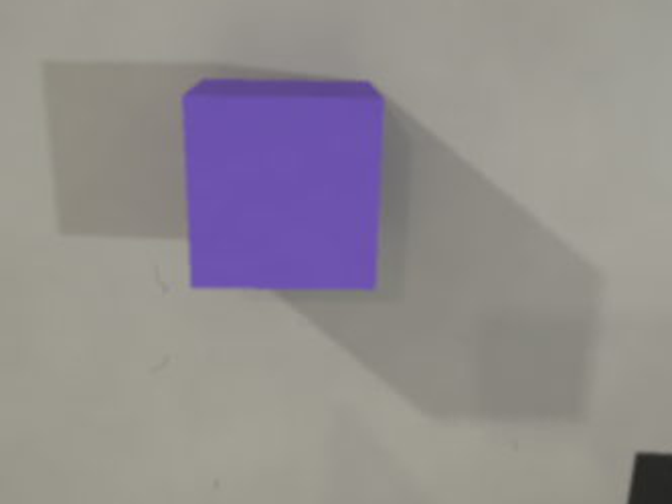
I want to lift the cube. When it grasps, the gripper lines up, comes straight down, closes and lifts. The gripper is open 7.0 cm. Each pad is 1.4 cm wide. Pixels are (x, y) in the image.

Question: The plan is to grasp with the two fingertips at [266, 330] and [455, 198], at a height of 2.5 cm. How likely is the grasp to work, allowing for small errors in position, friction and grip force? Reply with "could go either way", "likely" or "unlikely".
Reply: unlikely
